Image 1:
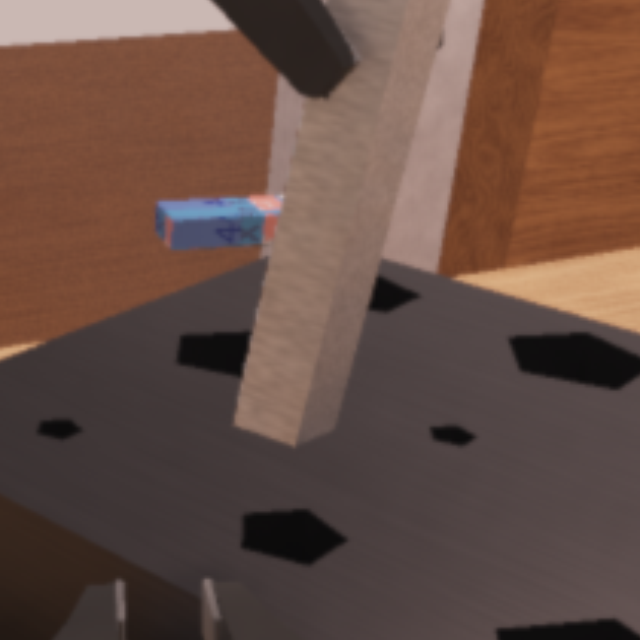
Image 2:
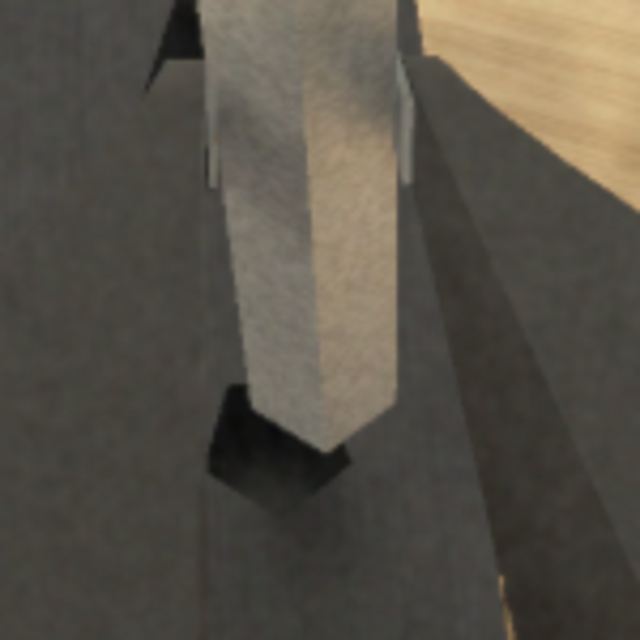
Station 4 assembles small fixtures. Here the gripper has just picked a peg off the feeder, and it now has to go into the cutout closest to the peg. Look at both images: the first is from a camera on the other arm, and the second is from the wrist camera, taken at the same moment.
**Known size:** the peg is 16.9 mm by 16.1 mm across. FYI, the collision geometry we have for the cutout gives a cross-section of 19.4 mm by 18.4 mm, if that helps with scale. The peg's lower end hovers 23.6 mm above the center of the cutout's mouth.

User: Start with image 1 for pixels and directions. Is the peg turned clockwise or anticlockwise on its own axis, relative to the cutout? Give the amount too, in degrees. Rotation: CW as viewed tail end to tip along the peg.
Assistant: Clockwise, 2°
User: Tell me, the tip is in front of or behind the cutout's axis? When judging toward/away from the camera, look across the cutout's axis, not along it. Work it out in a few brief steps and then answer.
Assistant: Image 1: tip at (279,419), cutout at (289,534)
Image 2: tip at (322,383), cutout at (276,443)
Let g be the gap along the axis, d the offset away from image 1's camera, and s the offset to the right in image 1
s ≈ -3.9 mm
In image 1 it looks 18.5 mm out along the axis: 0.86 g + 0.51 d + 0.01 s = 18.5
In image 2 it looks 7.2 mm out along the axis: 0.34 g - 0.6 d + 0.72 s = 7.2
Solving: g = 23.5 mm, d = -3.3 mm
=> In front
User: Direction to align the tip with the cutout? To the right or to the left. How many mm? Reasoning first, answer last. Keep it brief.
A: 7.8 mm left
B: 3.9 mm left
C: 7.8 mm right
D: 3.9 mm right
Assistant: Tip at (279,419), cutout at (289,534)
Gap along the axis ≈ 23.6 mm
Pushed straight in, it lands at (265,542)
Its miss has a component of 23.0 px to the left
Scale that way ≈ 5.86 px/mm
Offset = 23.0 / 5.86 = 3.9 mm
=> D
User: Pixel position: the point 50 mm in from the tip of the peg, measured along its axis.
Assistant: (355,108)
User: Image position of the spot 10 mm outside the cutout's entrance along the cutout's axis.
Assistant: (296,484)
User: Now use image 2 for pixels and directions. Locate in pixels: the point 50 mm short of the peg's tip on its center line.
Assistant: (307,145)
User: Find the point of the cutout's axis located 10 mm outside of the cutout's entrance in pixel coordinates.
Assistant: (277,415)
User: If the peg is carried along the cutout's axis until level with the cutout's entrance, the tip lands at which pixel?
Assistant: (315,451)
